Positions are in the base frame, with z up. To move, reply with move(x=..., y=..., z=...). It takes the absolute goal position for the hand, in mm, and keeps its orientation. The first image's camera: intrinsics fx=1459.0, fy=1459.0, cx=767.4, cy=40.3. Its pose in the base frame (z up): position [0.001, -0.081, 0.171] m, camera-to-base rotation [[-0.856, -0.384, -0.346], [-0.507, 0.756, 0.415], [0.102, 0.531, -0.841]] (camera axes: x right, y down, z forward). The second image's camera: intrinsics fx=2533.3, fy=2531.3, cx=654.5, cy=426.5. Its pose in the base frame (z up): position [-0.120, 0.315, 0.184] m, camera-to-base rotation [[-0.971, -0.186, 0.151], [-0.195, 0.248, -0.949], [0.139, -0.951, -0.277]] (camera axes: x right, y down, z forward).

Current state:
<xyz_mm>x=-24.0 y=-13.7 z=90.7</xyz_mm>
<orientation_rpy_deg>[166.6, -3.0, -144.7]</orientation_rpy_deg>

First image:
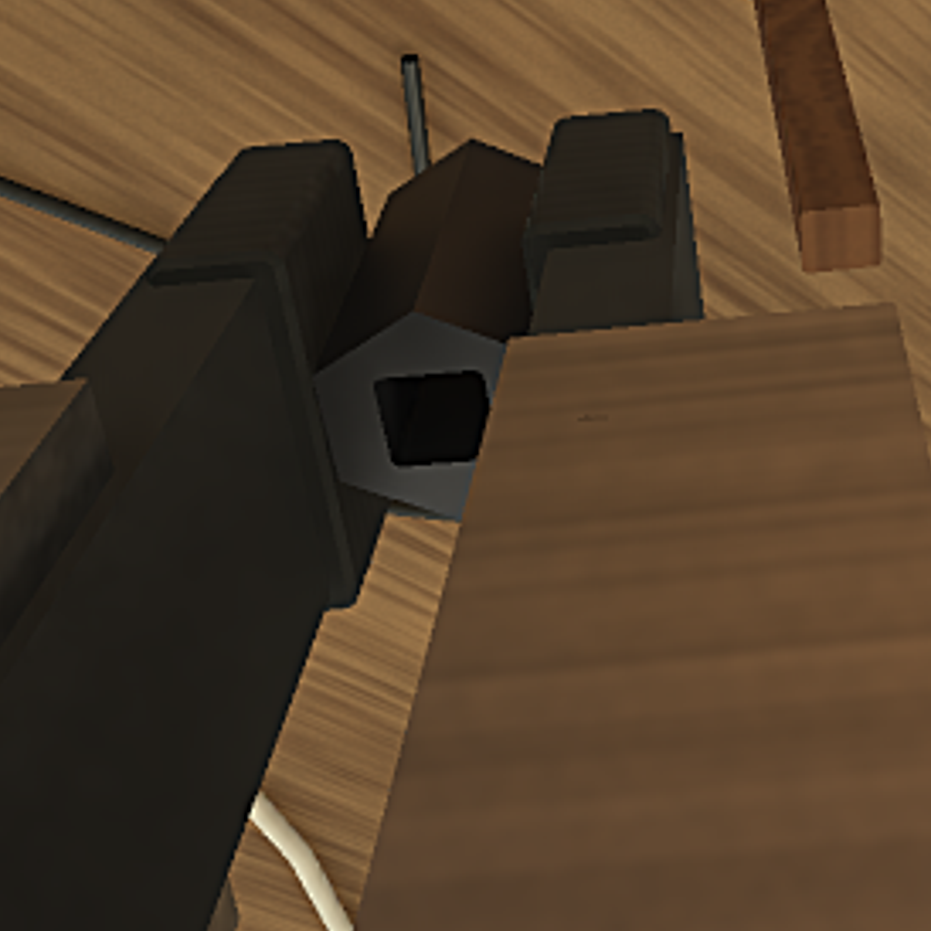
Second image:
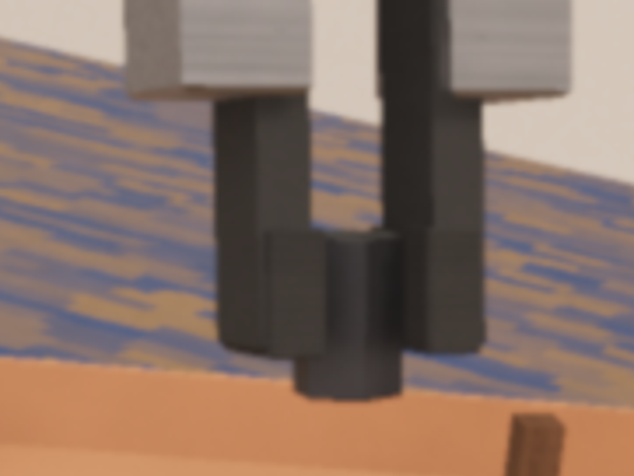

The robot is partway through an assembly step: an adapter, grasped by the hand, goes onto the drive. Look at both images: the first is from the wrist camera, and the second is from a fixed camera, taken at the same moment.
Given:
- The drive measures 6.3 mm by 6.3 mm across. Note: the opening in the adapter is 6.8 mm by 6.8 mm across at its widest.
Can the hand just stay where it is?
move(x=-24.0, y=-13.7, z=90.7)
